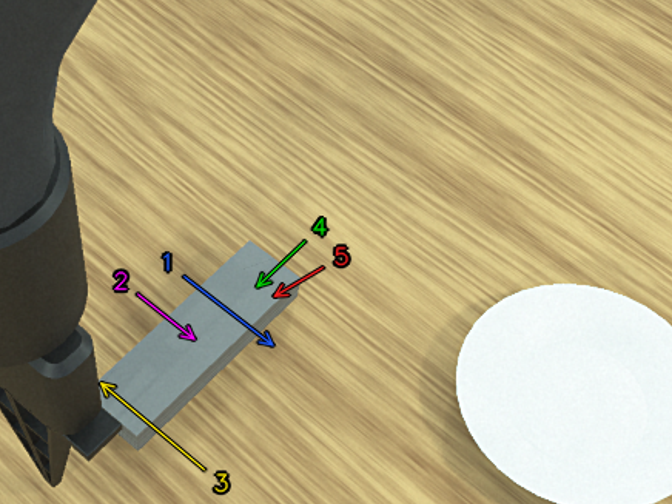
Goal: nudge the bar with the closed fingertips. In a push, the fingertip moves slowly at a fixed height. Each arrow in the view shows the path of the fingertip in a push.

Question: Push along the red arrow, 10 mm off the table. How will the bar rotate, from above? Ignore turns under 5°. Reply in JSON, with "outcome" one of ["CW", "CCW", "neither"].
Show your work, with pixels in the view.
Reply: The push goes from (323, 267) to (274, 296).
In the view, it goes mostly left.
The center of mass is at (195, 342).
The push's line passes through the center of mass.
Pushing left, through the center of mass, slides it with almost no turn.
Answer: {"outcome": "neither"}
